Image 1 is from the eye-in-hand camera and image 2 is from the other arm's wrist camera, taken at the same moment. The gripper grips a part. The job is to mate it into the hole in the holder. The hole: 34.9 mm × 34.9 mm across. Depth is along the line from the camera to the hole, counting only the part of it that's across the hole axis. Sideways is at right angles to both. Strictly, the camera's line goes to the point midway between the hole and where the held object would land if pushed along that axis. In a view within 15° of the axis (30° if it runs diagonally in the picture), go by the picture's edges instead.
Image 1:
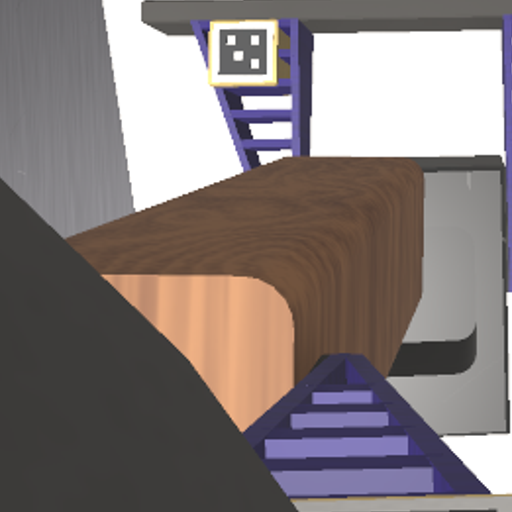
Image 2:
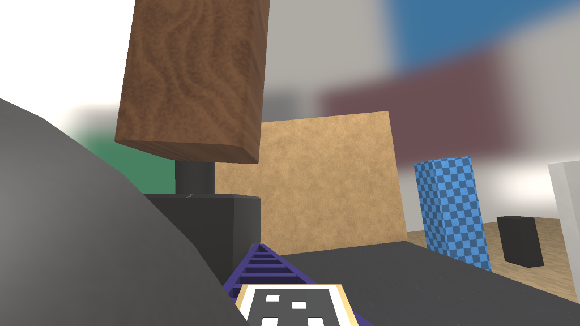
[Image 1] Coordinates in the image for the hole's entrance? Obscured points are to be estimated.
(401, 302)
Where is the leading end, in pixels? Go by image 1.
(345, 234)
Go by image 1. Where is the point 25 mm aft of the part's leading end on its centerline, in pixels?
(321, 257)
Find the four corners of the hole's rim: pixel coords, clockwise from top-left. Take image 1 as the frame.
(325, 230), (474, 225), (477, 373), (328, 379)
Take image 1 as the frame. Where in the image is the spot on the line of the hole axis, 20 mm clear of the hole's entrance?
(394, 325)
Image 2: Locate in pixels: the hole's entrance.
(184, 195)
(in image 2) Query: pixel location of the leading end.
(198, 154)
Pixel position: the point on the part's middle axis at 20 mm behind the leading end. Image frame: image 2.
(204, 93)
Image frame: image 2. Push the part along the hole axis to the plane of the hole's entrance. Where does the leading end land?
(196, 194)
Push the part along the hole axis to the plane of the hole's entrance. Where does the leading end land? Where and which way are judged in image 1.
(353, 224)
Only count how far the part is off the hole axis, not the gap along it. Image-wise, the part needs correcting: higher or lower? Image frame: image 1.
Lower
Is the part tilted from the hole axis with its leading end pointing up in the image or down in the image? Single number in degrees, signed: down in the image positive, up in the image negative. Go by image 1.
0
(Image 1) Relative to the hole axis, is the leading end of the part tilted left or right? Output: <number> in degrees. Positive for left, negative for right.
-3
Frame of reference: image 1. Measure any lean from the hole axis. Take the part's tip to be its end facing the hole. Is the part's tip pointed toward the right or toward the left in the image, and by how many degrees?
Toward the right, 3°
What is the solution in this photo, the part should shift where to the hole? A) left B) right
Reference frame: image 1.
B
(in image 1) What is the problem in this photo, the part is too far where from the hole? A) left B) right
A
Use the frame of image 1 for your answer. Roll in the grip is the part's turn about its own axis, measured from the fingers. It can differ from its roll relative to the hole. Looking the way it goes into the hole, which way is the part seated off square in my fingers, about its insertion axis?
Clockwise
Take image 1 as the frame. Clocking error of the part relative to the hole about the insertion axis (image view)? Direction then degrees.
CW 2 deg
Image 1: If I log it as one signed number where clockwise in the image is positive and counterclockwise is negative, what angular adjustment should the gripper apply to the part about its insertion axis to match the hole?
-2°
